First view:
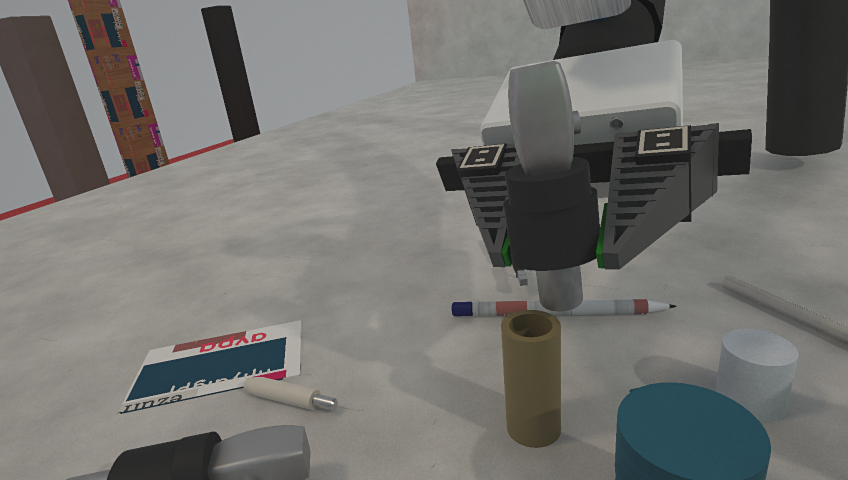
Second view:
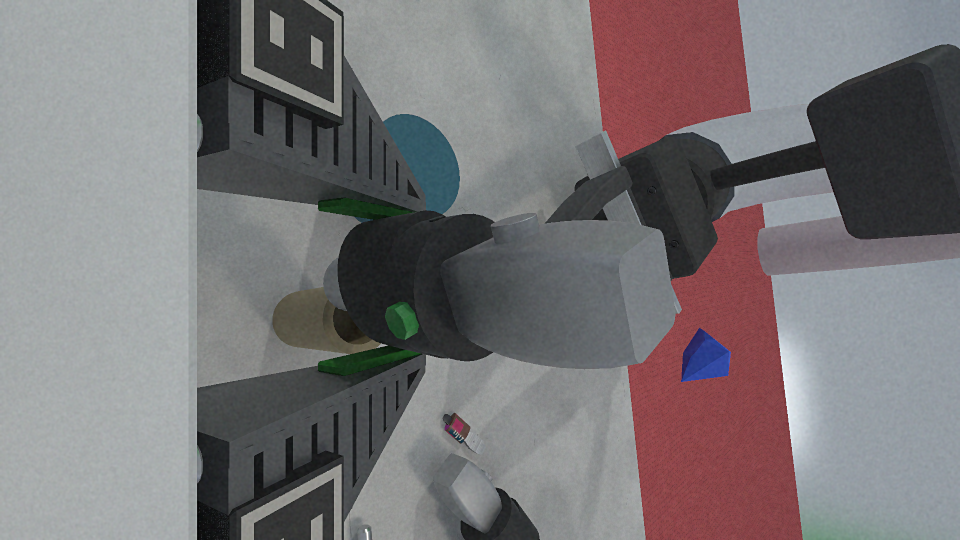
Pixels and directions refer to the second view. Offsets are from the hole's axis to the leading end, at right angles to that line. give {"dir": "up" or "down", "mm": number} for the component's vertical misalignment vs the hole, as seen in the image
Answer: {"dir": "up", "mm": 10.2}
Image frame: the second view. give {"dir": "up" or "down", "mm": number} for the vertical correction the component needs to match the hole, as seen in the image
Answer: {"dir": "down", "mm": 10.2}
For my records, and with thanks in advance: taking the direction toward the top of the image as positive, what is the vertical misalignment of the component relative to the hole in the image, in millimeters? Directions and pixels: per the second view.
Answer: +10.2 mm
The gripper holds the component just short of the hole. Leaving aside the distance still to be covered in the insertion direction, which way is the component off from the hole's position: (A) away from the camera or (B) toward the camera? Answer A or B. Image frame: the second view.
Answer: B
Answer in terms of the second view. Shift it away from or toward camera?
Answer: Away
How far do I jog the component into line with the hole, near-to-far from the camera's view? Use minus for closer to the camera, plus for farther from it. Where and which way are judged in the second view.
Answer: +5.7 mm
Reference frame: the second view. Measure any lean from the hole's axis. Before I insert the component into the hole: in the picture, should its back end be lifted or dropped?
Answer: Lifted
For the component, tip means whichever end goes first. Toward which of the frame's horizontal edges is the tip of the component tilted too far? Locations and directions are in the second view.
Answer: Toward the top edge
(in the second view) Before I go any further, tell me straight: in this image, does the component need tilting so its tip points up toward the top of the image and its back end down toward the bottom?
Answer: No
